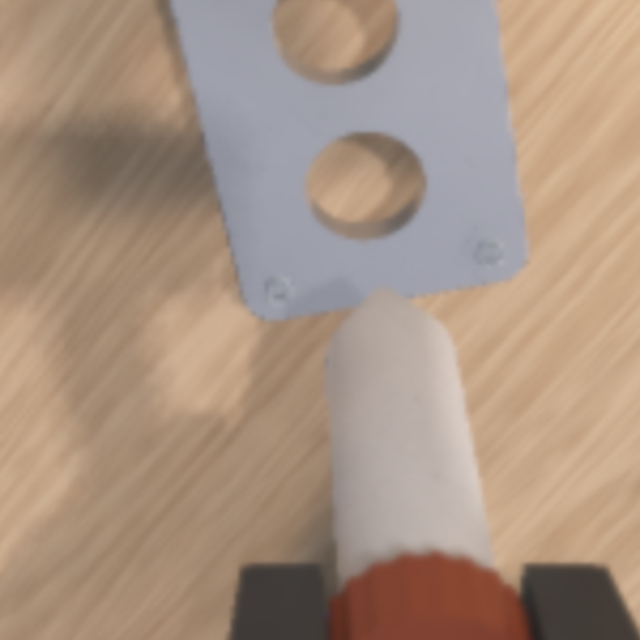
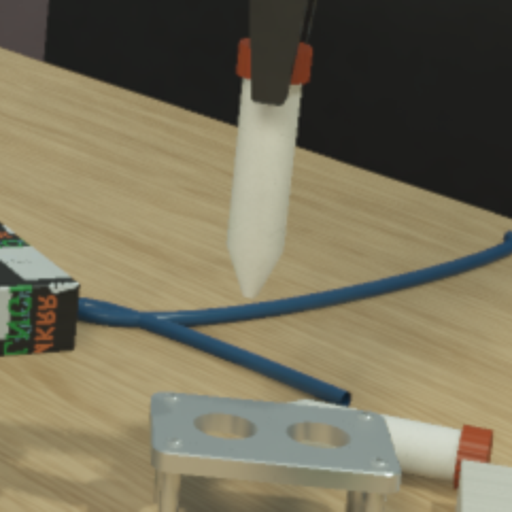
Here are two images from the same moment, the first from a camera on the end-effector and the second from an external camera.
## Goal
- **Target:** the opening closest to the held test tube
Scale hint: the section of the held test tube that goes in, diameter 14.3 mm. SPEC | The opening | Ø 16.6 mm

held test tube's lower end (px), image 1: (382, 300)
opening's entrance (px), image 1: (365, 187)
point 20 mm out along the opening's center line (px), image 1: (374, 257)
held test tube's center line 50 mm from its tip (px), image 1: (417, 579)
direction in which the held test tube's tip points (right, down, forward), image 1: [0.00, -0.52, 0.85]
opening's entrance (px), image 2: (225, 425)
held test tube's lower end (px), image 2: (249, 295)
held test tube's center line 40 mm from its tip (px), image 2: (265, 142)
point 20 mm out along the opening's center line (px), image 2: (233, 351)
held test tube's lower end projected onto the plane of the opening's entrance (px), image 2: (235, 427)
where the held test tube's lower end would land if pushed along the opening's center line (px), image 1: (366, 169)
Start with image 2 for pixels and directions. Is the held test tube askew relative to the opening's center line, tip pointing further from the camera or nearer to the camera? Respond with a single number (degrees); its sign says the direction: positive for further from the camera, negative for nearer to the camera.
0
